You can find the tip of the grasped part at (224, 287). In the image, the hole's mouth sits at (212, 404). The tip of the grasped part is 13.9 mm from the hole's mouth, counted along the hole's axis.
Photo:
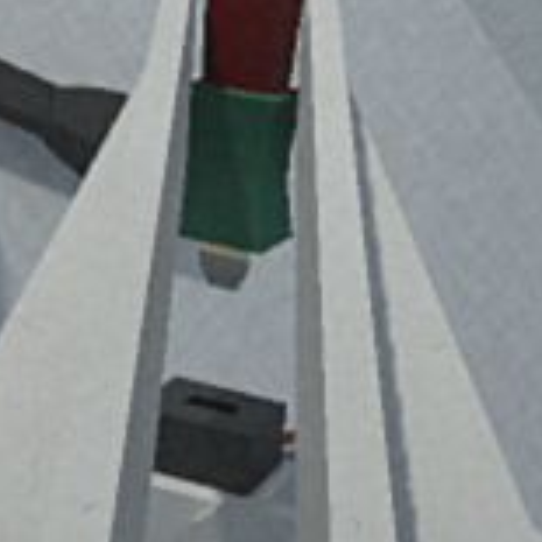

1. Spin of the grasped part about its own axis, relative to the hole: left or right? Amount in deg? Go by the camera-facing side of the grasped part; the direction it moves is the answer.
Hard to tell from this view: somewhere between 11 deg left and 20 deg right. A closer look or another angle would help.

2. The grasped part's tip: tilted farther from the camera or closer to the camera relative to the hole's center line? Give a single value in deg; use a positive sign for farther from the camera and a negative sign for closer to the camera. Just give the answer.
-2

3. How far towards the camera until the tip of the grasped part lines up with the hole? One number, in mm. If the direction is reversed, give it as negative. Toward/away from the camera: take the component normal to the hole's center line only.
-1.6

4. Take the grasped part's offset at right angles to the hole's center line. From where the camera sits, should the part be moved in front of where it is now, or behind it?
behind

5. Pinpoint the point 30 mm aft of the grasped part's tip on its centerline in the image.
(251, 16)

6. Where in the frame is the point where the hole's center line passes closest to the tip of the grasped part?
(222, 282)

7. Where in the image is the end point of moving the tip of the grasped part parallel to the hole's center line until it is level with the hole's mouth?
(214, 410)

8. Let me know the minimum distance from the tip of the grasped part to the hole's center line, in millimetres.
1.6 mm
